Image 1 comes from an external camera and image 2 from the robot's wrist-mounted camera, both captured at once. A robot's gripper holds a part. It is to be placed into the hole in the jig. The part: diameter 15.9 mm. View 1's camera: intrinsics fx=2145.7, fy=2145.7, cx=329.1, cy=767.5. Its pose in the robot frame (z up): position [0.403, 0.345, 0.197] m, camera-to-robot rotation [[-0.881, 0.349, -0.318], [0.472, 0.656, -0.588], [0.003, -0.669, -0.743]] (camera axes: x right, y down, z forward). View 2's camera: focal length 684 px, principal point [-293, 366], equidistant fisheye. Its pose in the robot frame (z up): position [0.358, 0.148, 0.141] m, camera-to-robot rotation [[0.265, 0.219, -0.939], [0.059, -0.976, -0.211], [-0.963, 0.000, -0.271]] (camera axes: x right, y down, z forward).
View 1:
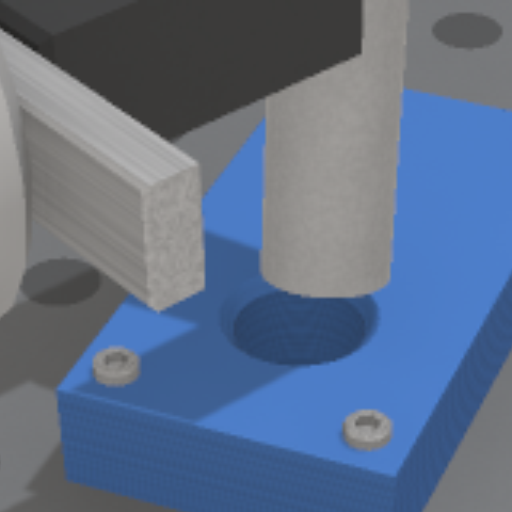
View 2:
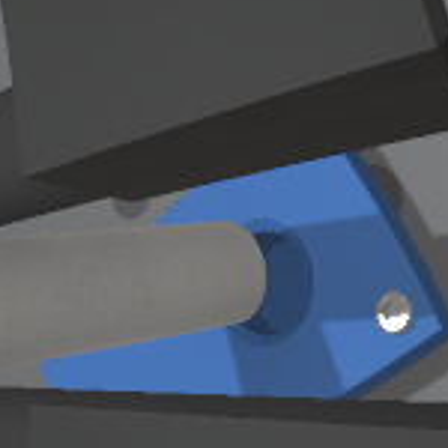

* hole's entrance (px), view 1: [299, 316]
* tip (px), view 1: [325, 273]
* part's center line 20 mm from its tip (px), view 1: [333, 111]
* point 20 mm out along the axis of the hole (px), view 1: [298, 175]
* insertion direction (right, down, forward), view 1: [0.00, 0.67, 0.74]
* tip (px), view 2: [228, 272]
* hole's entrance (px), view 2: [261, 282]
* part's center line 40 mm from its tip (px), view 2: [28, 299]
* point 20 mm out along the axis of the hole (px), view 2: [198, 270]
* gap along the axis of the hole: 6 mm
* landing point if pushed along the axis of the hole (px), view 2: [244, 275]
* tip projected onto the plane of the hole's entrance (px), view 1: [325, 310]
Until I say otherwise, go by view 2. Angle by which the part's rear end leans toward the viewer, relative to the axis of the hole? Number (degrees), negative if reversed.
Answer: -9
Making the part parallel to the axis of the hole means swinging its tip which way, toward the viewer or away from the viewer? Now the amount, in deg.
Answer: away, 9°
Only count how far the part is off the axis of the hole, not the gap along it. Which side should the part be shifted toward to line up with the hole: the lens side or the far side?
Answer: the lens side
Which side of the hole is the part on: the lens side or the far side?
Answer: the far side
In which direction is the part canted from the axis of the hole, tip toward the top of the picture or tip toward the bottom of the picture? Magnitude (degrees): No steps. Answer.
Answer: up, 11°
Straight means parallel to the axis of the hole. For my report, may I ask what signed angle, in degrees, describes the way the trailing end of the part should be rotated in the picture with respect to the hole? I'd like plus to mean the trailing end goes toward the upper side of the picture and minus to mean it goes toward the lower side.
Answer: +11°
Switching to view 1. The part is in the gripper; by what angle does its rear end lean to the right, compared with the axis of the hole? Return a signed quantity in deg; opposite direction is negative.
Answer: 3
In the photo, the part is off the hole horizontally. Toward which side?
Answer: The right side
